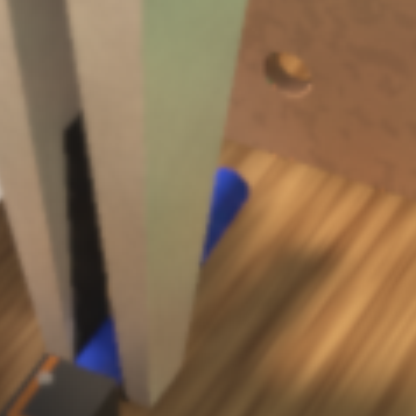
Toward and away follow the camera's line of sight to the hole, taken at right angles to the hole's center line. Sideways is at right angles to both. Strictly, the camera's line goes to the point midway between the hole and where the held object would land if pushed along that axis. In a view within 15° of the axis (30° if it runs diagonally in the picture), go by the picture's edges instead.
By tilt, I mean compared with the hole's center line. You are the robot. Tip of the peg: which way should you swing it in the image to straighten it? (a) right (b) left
a
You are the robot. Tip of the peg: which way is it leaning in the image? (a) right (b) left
b
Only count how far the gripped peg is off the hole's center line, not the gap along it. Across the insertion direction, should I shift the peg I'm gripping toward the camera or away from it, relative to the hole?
I should shift it toward the camera.
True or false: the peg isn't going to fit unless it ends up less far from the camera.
True
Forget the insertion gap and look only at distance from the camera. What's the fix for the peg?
Move it toward the camera.
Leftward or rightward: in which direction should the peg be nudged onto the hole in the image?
Leftward
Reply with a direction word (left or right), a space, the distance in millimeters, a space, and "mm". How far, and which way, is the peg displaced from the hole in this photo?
right 2.5 mm
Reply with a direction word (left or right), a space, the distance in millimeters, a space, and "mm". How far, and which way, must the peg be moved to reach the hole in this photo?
left 2.5 mm
